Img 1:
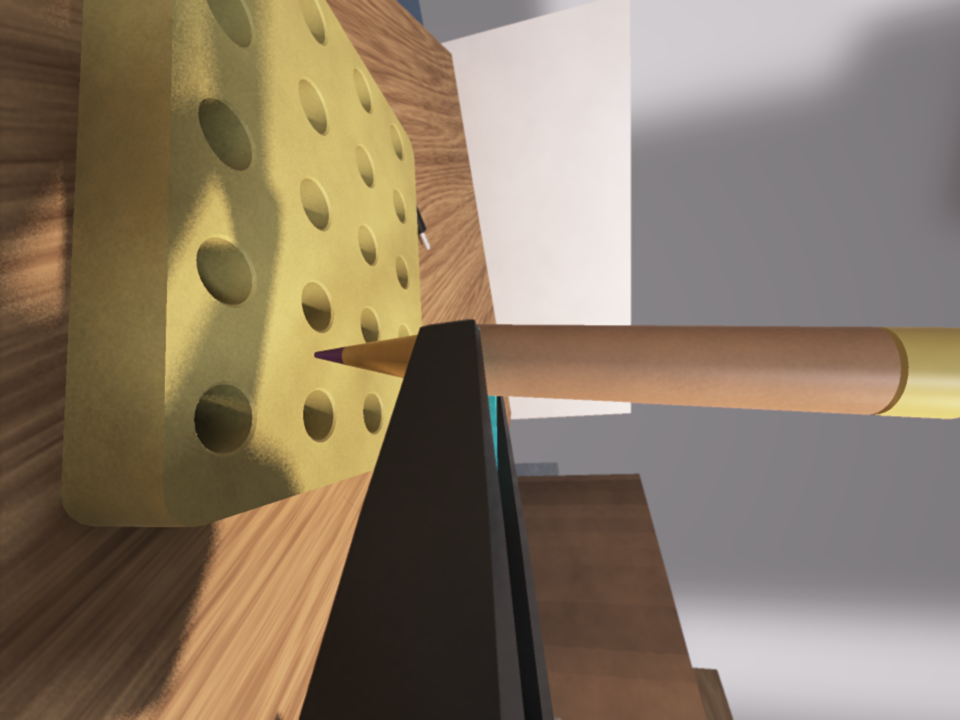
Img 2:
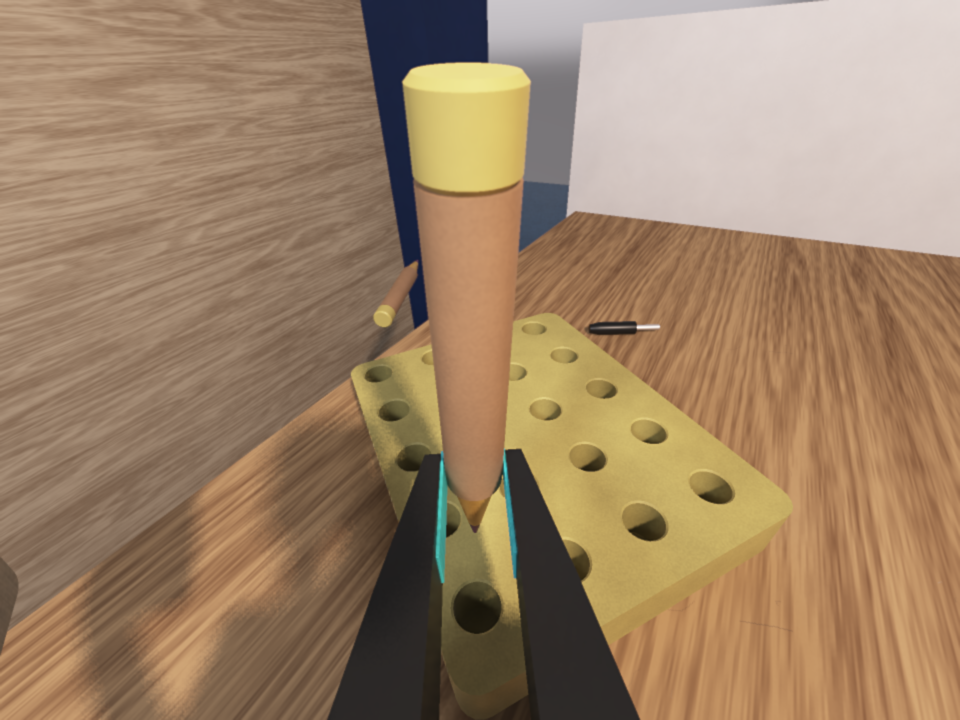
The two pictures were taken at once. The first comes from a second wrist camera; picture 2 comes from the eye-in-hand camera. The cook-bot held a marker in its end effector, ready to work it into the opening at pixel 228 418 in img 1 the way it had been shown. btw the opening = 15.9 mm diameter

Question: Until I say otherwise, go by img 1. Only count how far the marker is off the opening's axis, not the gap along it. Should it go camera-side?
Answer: Yes.
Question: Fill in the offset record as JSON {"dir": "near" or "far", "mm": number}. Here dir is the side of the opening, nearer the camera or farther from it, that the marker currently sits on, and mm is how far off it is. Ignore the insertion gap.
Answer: {"dir": "far", "mm": 8}
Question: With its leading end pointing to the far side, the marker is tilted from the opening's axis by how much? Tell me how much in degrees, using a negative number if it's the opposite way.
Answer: +1
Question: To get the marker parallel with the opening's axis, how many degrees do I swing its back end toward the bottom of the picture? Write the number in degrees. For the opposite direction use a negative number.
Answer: -7
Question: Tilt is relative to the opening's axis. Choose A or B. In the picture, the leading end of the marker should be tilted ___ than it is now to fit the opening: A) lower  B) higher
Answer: A
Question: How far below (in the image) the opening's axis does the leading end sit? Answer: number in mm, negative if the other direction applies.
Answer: -13
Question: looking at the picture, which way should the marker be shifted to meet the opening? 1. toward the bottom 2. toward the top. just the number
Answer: 1
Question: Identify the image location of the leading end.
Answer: x=315, y=354
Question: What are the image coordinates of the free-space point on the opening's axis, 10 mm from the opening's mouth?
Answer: x=265, y=416
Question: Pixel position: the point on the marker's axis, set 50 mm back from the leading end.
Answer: x=524, y=360
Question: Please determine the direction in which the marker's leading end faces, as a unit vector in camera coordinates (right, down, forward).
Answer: [-0.97, -0.03, 0.24]
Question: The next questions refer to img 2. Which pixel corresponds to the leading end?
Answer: x=475, y=530
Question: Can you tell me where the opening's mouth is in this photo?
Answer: x=477, y=605
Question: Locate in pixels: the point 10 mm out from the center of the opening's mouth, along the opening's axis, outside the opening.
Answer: x=475, y=591
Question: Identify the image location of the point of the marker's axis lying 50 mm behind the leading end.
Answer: x=473, y=438
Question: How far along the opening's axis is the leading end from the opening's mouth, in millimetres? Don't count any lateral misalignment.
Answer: 19 mm
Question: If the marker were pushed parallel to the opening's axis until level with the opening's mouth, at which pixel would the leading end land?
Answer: x=477, y=559
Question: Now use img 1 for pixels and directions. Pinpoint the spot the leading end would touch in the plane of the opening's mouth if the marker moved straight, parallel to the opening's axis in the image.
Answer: x=250, y=361
